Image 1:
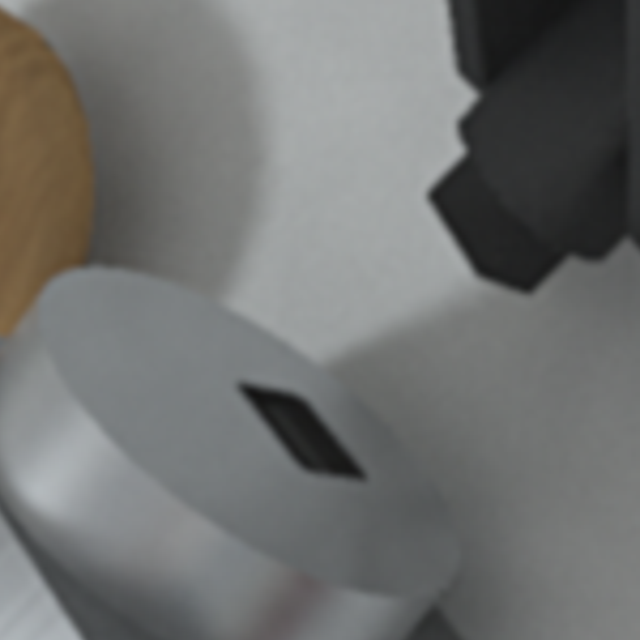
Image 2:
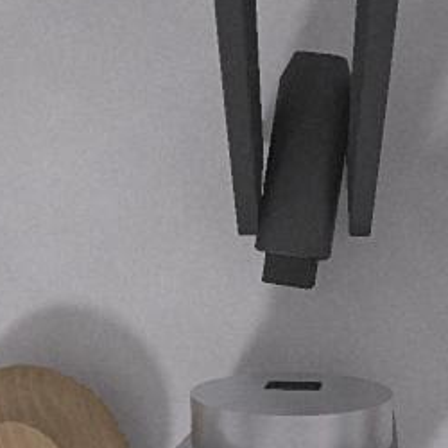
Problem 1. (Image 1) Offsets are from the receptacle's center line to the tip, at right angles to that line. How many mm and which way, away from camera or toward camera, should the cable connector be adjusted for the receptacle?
6 mm toward the camera.
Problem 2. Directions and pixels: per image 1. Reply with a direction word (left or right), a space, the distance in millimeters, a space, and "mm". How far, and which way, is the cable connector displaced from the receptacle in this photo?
right 2 mm
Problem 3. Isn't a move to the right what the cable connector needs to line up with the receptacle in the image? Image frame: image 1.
No
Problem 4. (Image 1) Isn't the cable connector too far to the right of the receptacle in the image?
Yes
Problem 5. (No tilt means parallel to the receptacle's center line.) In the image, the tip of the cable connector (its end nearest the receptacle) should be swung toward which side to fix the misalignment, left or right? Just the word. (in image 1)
right
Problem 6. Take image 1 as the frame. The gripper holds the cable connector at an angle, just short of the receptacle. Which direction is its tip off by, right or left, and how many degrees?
Left, 6 degrees
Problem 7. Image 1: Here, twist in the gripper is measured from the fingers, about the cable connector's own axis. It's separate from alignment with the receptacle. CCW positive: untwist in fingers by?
+8°
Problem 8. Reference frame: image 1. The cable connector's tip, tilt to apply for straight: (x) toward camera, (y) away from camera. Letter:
x
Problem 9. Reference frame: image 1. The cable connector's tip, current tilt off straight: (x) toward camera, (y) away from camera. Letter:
y
